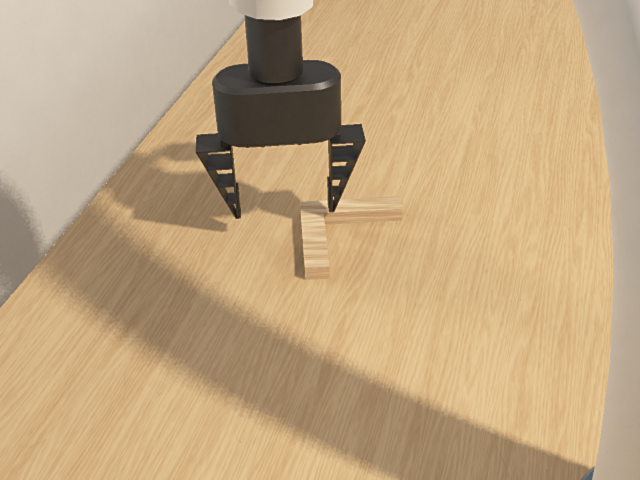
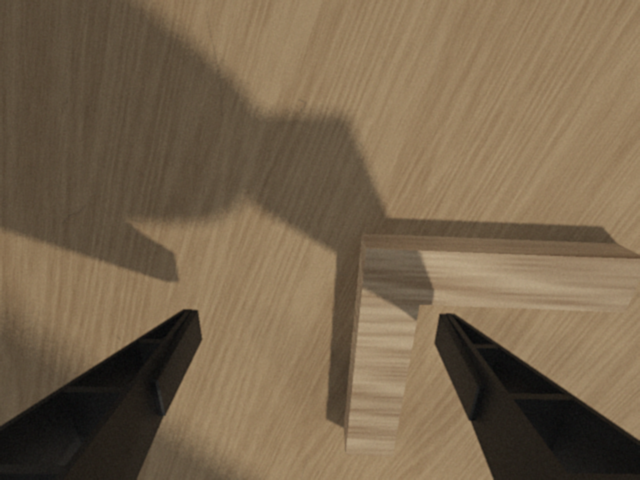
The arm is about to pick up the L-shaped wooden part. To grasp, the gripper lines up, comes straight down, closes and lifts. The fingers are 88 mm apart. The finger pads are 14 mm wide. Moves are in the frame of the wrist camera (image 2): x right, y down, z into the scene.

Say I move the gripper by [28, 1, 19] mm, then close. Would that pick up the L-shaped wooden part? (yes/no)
yes

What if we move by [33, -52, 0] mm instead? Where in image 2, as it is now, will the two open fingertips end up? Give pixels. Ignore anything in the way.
[287, 186] and [523, 189]

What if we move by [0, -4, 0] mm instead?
[200, 313] and [436, 317]
